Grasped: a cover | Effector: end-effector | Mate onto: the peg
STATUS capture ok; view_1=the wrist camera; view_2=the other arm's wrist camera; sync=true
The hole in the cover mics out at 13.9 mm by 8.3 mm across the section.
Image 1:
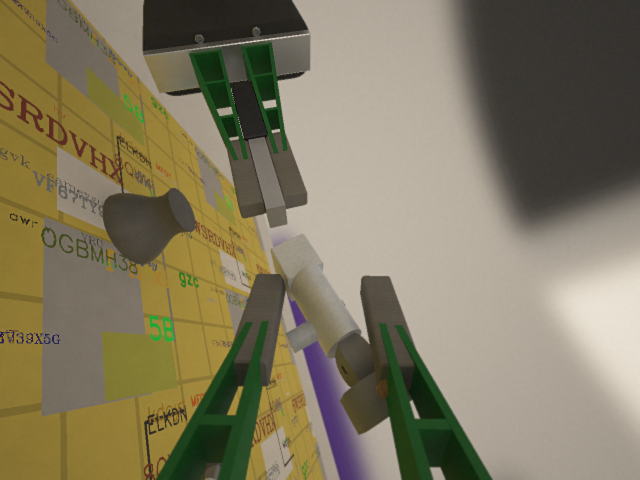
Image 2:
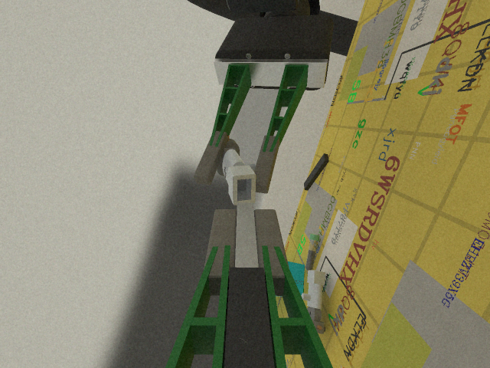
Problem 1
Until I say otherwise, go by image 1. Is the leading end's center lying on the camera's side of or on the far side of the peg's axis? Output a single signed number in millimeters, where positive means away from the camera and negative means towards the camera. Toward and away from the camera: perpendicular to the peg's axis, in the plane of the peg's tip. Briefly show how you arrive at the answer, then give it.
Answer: Image 1: leading end at (288, 253), peg at (277, 217)
Image 2: leading end at (244, 190), peg at (245, 214)
Let g be the gap along the axis, d the offset away from image 1's camera, and s the offset to the right in image 1
s ≈ 0.4 mm
In image 1 it looks 14.8 mm out along the axis: 0.79 g + 0.61 d = 14.8
In image 2 it looks 14.1 mm out along the axis: 0.54 g - 0.84 d + 0.09 s = 14.1
Solving: g = 21.2 mm, d = -3.1 mm
Final answer: -3.1
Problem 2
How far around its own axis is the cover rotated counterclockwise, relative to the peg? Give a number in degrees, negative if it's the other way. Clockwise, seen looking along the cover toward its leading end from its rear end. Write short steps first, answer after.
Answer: Across its leading end, its midline runs from (272, 261) to (304, 246)
Matched to the peg, that would run from (272, 261) to (304, 246)
So it's rolled about 0°
Final answer: 0
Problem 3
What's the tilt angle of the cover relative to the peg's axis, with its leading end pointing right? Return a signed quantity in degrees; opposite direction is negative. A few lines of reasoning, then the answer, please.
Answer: Leading end at (288, 253)
50 mm back along its center line: (362, 374)
If it were straight, that would be at (327, 391)
The difference has a component of 38.1 px right
At about 3.27 px/mm, that's 38.1 / 3.27 = 11.7 mm
Its rear end leans asin(11.7 / 50) = 14° that way, so its leading end points left
Final answer: -14
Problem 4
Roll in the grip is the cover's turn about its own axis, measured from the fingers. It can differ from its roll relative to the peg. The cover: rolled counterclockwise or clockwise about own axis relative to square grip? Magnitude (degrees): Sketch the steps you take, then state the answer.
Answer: Across its leading end, its midline runs from (272, 261) to (304, 246)
Square in the fingers, that would run from (272, 261) to (304, 246)
So it's rolled about 0°
Final answer: 0°
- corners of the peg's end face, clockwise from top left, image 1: (266, 209), (285, 205), (287, 224), (270, 228)
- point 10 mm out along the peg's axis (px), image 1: (282, 235)
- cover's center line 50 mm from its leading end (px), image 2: (228, 160)
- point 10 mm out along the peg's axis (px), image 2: (244, 204)
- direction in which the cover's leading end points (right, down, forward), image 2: [0.24, 0.41, -0.88]
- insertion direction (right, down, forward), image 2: [0.00, 0.42, -0.91]
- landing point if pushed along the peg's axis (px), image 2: (244, 209)
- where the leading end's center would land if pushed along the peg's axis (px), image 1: (277, 212)
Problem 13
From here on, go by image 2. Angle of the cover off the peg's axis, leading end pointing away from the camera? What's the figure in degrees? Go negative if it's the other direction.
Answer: 1
